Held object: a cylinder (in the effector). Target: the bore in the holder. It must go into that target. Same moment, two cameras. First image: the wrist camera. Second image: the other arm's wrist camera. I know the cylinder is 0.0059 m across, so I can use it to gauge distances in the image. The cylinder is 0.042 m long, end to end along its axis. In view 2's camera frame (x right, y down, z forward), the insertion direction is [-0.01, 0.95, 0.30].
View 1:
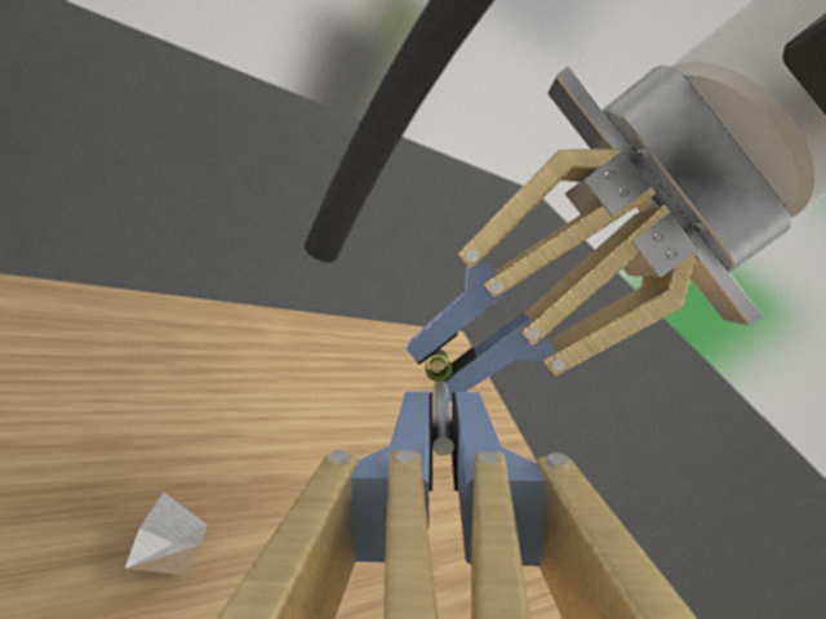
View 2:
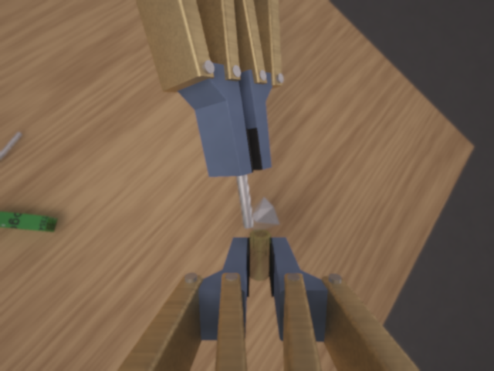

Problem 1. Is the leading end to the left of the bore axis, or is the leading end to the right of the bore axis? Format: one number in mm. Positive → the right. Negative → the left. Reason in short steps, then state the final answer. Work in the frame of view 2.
Leading end at (248, 226), bore at (260, 233)
Gap along the axis ≈ 2.0 mm
Pushed straight in, it lands at (248, 229)
Its miss has a component of 12.0 px to the left
Scale that way ≈ 1.97 px/mm
Offset = 12.0 / 1.97 = 6.1 mm
Answer: -6.1
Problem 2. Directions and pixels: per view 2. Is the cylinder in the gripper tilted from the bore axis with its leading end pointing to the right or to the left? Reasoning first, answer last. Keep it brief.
Leading end at (248, 226)
20 mm back along its center line: (242, 188)
If it were straight, that would be at (249, 189)
The difference has a component of 6.3 px to the left
At about 2.02 px/mm, that's 6.3 / 2.02 = 3.1 mm
Its back end leans asin(3.1 / 20) = 9° that way, so its leading end points to the right
Answer: Right
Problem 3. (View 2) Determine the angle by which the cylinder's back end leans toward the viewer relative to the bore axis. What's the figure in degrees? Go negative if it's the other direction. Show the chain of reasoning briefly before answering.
Leading end at (248, 226)
20 mm back along its center line: (242, 188)
If it were straight, that would be at (249, 189)
The difference has a component of 1.7 px away from the viewer
At about 0.64 px/mm, that's 1.7 / 0.64 = 2.7 mm
Its back end leans asin(2.7 / 20) = 8° that way, so its leading end points toward the viewer
Answer: -8
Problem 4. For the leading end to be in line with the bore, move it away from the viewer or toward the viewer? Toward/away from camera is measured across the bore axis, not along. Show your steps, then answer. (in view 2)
Leading end at (248, 226), bore at (260, 233)
Gap along the axis ≈ 2.0 mm
Pushed straight in, it lands at (248, 229)
Its miss has a component of 3.5 px away from the viewer
Scale that way ≈ 0.93 px/mm
Offset = 3.5 / 0.93 = 3.8 mm
Answer: Toward
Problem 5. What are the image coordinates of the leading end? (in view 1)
(440, 388)
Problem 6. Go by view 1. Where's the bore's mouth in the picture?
(438, 368)
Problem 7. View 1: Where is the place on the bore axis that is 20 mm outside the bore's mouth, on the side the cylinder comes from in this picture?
(440, 377)
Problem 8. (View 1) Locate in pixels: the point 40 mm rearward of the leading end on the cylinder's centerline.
(443, 442)
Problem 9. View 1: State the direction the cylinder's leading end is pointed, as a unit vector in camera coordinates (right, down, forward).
[0.04, -0.23, 0.97]
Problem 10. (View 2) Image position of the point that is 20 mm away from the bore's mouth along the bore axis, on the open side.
(261, 195)
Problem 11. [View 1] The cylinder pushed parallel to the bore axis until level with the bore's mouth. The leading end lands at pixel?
(440, 387)
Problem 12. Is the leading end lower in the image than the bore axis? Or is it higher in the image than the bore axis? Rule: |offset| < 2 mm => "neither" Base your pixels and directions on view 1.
Lower
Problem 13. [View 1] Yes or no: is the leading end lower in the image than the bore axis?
Yes
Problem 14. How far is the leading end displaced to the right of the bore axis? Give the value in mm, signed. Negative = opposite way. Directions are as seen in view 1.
0.6
